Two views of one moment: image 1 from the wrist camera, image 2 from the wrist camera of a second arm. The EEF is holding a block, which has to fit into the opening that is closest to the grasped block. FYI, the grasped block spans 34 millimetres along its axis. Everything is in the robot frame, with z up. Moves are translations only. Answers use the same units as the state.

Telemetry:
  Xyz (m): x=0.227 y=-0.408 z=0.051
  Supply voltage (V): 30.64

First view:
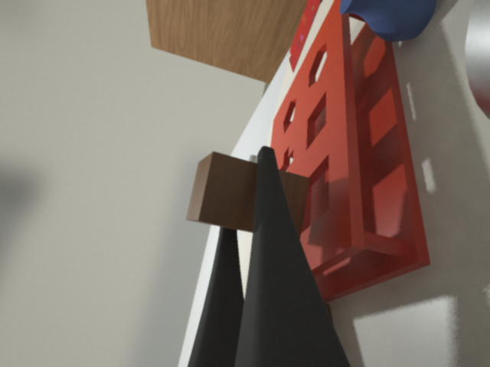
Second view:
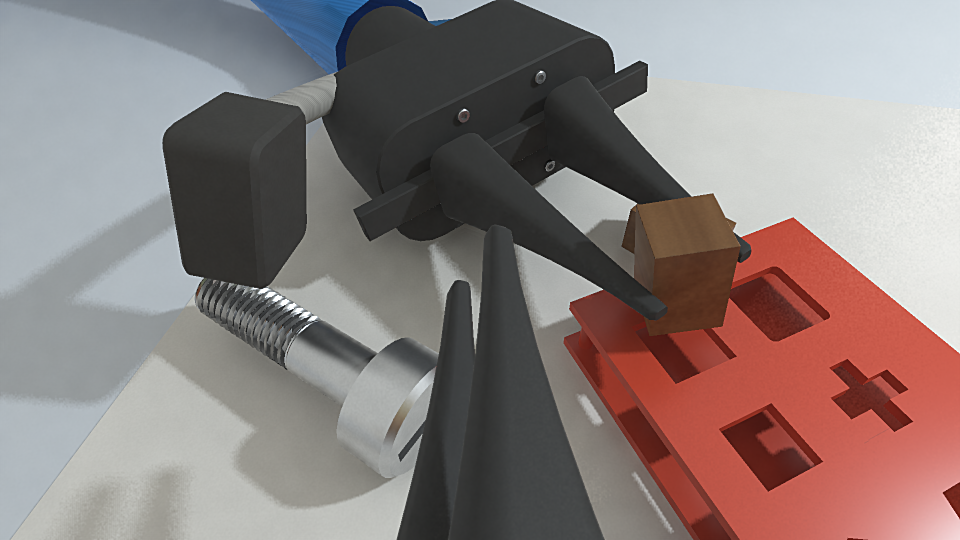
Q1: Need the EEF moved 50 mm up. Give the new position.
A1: x=0.227 y=-0.408 z=0.101
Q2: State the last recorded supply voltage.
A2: 30.64 V
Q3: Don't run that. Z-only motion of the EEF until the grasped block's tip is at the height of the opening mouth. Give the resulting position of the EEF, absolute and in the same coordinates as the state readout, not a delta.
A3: x=0.227 y=-0.408 z=0.042
